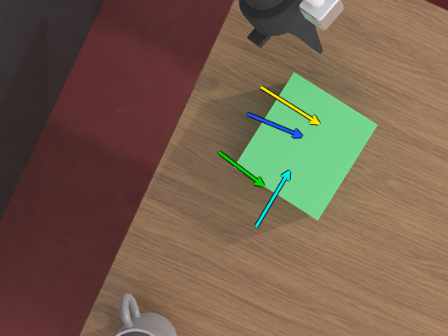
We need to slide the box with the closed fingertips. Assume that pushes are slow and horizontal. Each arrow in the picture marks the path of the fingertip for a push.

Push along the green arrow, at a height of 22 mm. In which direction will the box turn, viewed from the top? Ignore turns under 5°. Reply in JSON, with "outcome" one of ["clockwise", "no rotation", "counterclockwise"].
{"outcome": "counterclockwise"}
